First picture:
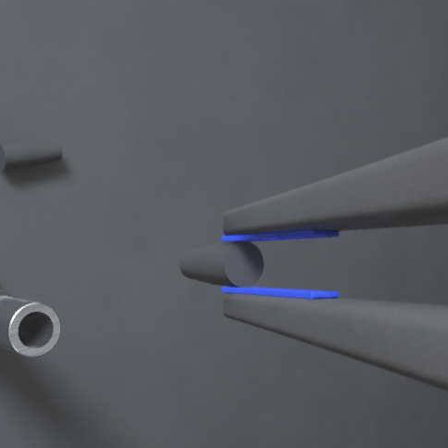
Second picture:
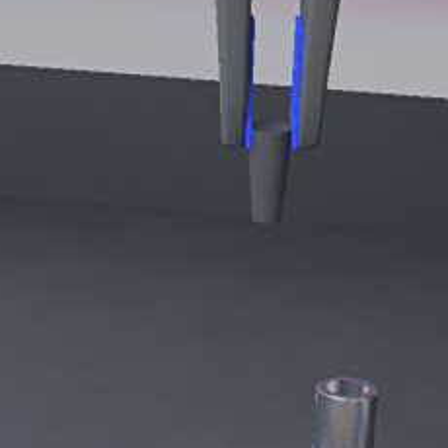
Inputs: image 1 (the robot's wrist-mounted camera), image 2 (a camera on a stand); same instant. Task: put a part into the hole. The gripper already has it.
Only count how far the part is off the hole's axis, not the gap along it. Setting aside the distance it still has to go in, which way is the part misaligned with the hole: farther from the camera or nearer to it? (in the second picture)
Farther

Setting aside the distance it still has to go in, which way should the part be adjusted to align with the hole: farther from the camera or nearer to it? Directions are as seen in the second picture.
Nearer

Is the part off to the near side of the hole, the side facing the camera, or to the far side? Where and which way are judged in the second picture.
far

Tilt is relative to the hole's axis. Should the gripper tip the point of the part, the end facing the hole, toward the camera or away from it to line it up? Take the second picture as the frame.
Toward the camera

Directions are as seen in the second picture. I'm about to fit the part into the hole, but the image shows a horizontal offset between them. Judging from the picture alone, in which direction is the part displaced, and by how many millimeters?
Left, 28.2 mm.

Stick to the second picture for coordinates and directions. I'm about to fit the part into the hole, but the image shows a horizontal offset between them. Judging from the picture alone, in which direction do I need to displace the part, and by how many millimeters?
Right, 28.2 mm.
